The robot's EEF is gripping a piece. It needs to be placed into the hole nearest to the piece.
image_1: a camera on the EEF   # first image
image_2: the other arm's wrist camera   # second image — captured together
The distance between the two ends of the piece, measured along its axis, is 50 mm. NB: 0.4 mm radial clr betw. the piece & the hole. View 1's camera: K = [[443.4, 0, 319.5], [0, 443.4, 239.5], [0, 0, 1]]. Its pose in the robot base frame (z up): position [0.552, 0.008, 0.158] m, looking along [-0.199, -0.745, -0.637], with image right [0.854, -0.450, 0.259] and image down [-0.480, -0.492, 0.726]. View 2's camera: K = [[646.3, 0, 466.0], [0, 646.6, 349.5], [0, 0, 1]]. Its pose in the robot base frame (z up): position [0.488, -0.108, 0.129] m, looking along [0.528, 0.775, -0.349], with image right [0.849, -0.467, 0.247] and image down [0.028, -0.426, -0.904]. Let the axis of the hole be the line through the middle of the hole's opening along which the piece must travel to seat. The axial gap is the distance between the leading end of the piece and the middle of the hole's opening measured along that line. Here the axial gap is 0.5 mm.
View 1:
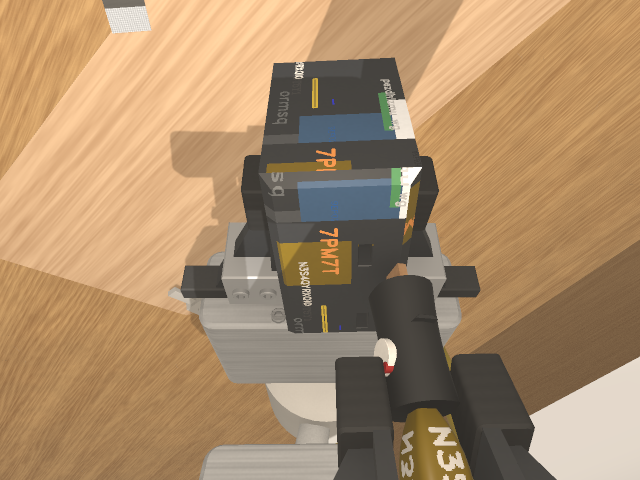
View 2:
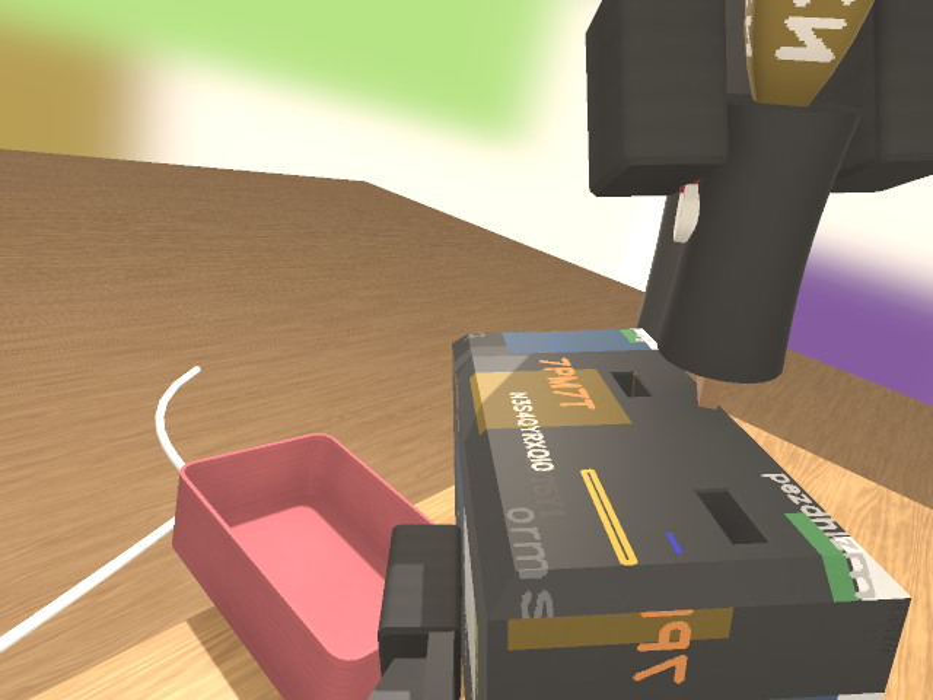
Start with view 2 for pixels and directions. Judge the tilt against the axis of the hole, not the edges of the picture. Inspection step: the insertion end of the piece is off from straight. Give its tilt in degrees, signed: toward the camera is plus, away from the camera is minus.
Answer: -5°
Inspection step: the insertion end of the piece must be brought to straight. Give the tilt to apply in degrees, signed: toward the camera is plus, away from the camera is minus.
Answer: 5°
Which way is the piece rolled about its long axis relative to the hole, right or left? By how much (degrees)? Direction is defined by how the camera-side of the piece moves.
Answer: left, 19 deg
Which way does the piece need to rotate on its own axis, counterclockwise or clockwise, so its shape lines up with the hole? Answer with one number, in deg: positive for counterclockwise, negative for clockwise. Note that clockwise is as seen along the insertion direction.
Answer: 19
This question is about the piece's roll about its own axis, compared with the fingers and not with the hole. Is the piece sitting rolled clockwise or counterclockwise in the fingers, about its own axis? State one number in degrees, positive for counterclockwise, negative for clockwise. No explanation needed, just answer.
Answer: -19
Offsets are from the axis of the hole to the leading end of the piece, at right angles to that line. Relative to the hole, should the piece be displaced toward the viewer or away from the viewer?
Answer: Away from the viewer
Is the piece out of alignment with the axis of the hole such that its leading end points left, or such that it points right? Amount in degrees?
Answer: left, 5 deg
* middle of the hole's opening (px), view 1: (365, 255)
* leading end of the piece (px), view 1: (395, 270)
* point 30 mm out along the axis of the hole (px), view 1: (379, 403)
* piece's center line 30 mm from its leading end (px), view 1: (424, 423)
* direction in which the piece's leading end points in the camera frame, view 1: [-0.06, -0.81, 0.58]
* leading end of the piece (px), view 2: (705, 394)
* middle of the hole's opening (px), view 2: (631, 383)
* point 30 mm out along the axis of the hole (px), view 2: (657, 86)
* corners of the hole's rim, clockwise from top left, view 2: (611, 372), (633, 372), (652, 395), (628, 396)
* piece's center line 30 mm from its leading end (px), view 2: (785, 78)
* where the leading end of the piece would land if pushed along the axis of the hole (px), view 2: (705, 399)
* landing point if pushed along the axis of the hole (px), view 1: (395, 268)
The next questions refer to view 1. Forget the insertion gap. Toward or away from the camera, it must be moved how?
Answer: Toward the camera
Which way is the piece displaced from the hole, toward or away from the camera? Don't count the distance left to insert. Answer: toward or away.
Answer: away
